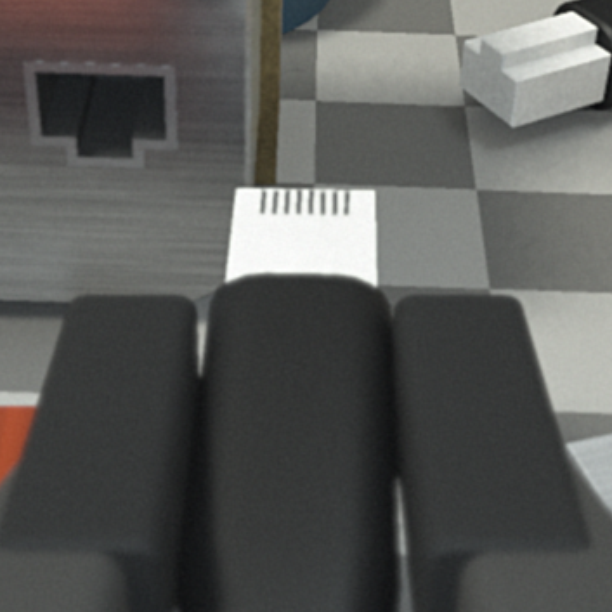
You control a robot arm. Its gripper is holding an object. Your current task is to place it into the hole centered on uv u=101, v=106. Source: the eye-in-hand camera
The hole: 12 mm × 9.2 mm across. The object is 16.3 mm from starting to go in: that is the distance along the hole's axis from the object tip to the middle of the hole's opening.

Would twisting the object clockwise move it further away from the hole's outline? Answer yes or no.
No

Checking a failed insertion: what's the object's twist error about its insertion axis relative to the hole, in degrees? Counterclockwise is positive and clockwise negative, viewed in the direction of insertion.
2°

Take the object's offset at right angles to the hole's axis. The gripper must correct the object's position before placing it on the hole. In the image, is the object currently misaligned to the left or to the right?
To the right

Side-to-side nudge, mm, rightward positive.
-19.4 mm

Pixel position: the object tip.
(305, 220)

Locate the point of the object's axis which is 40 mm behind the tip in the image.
(288, 577)

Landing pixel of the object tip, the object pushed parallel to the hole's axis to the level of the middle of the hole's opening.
(307, 121)
